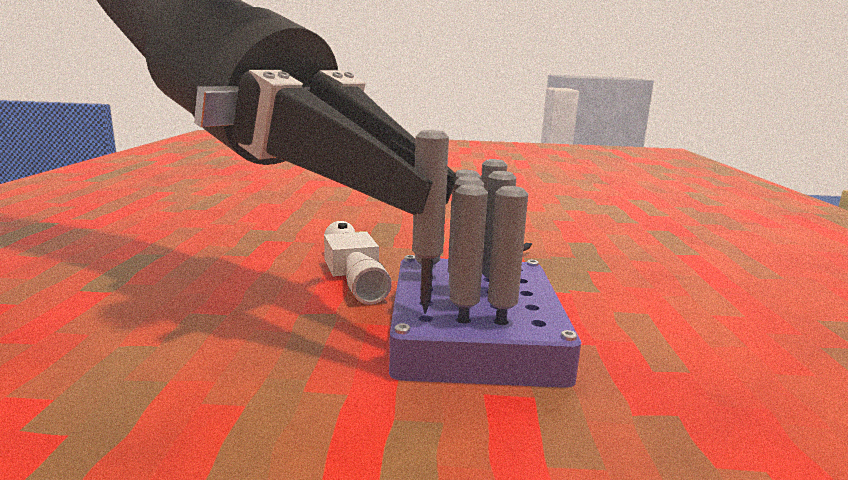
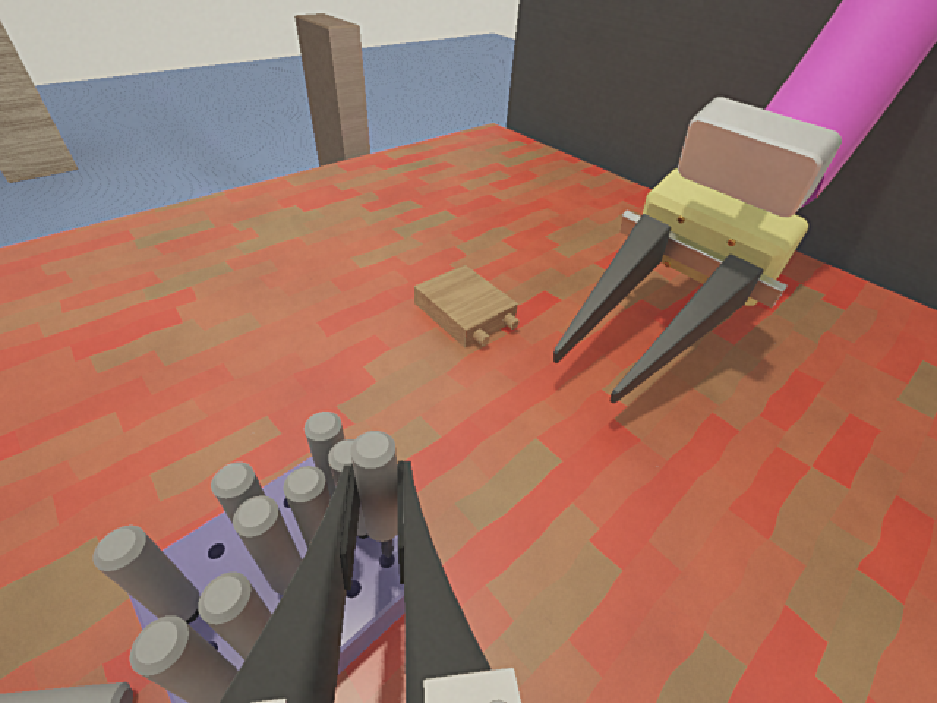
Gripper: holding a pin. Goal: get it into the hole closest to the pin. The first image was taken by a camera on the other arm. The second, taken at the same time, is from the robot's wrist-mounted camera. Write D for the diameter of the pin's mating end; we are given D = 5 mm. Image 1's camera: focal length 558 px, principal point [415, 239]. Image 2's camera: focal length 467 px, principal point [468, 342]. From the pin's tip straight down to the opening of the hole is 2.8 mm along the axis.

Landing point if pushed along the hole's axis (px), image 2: [389, 559]
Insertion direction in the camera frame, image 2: [-0.06, 0.73, 0.68]
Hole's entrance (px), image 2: [387, 560]
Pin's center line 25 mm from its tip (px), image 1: [427, 261]
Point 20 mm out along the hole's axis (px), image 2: [383, 539]
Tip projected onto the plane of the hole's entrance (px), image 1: [424, 319]
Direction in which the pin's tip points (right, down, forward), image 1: [-0.03, 0.95, 0.31]

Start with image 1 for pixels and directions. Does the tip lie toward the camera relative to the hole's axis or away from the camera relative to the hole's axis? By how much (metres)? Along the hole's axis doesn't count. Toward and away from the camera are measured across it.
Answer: Toward, 0.001 m
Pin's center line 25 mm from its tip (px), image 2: [384, 530]
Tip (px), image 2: [388, 557]
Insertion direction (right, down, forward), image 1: [-0.03, 0.95, 0.31]
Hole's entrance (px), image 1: [425, 318]
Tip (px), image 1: [425, 313]

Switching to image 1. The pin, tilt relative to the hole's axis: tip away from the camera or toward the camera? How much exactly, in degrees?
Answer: 0 degrees
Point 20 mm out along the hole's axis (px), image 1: [427, 277]

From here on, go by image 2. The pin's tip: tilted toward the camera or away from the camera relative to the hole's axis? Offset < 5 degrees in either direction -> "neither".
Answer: neither
